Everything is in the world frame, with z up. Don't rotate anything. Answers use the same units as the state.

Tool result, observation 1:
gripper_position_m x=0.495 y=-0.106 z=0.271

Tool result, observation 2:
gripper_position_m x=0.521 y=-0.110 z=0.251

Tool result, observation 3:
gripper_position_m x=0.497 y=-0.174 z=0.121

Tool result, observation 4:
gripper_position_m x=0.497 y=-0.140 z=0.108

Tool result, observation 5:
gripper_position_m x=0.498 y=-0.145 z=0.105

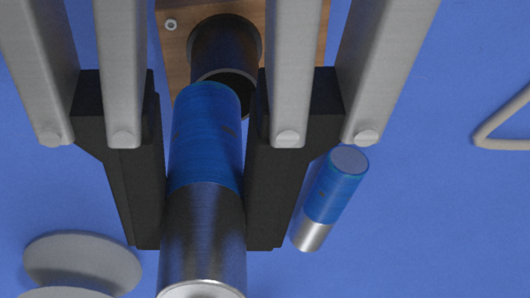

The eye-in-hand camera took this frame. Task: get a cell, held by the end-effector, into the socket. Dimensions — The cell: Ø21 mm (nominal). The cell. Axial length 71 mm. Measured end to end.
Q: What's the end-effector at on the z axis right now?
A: 0.105

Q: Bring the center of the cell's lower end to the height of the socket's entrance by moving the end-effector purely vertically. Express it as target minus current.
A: x=0.000 y=0.000 z=-0.018
